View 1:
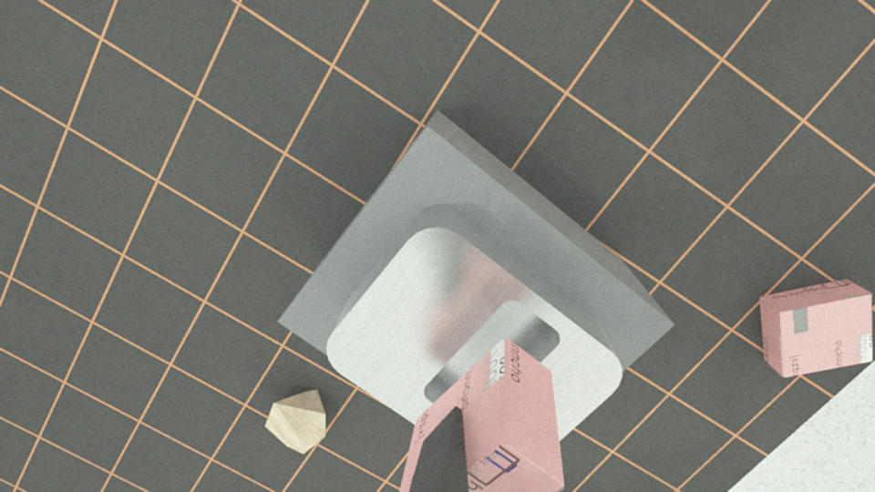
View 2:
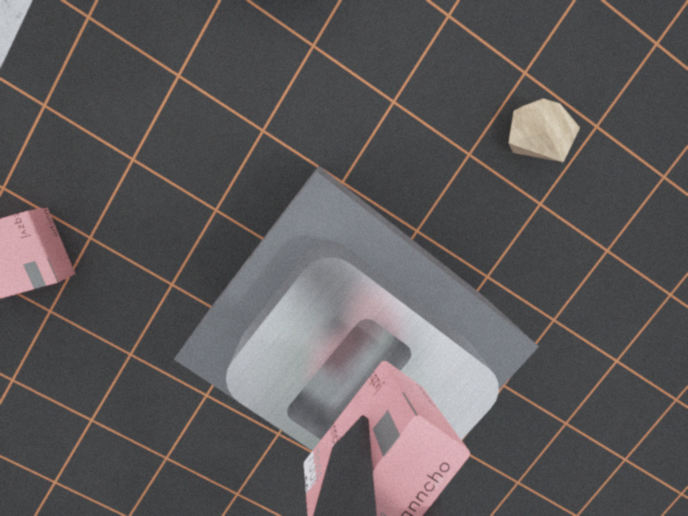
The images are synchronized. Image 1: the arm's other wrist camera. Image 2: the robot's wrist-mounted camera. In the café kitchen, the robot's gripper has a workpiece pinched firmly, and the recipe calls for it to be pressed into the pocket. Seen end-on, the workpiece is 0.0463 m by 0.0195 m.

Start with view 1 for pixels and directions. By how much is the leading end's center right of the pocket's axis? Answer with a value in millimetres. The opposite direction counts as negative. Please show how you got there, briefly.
Leading end at [480, 397], pocket at [490, 366]
Gap along the axis ≈ 24.1 mm
Pushed straight in, it lands at [478, 356]
Its miss has a component of 10.7 px left
Scale that way ≈ 2.74 px/mm
Offset = 10.7 / 2.74 = 3.9 mm
So: -3.9

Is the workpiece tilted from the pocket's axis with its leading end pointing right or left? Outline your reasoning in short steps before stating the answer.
Leading end at [480, 397]
30 mm back along its center line: [474, 475]
If it were straight, that would be at [484, 468]
The difference has a component of 10.5 px left
At about 3.78 px/mm, that's 10.5 / 3.78 = 2.8 mm
Its back end leans asin(2.8 / 30) = 5° that way, so its leading end points right
So: right

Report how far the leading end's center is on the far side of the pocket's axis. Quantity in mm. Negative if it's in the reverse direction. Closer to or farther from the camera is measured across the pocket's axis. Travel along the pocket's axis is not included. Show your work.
View 1: leading end at [480, 397], pocket at [490, 366]
View 2: leading end at [364, 426], pocket at [348, 383]
Let g be the gap along the axis, d the offset away from view 1's camera, and s the offset to the right in view 1
s ≈ -3.9 mm
In view 1 it looks 9.5 mm out along the axis: 0.55 g + 0.84 d + 0.02 s = 9.5
In view 2 it looks 15.1 mm out along the axis: 0.47 g - 0.88 d - 0.01 s = 15.1
Solving: g = 24.0 mm, d = -4.3 mm
So: -4.3

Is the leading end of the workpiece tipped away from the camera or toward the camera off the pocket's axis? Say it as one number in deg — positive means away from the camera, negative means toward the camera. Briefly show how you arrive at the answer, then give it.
Leading end at [480, 397]
30 mm back along its center line: [474, 475]
If it were straight, that would be at [484, 468]
The difference has a component of 7.6 px away from the camera
At about 3.02 px/mm, that's 7.6 / 3.02 = 2.5 mm
Its back end leans asin(2.5 / 30) = 5° that way, so its leading end points toward the camera
So: -5
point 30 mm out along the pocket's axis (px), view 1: [494, 420]
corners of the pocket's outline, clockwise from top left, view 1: [510, 295], [566, 337], [471, 430], [418, 393]
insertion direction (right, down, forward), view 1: [0.05, -0.32, 0.95]
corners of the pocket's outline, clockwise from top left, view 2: [364, 314], [416, 352], [333, 448], [282, 413]
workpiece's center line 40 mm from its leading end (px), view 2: [390, 500]
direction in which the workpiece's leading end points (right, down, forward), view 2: [-0.13, -0.13, 0.98]
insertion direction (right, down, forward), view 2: [-0.04, -0.22, 0.97]
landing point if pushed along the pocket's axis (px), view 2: [359, 392]
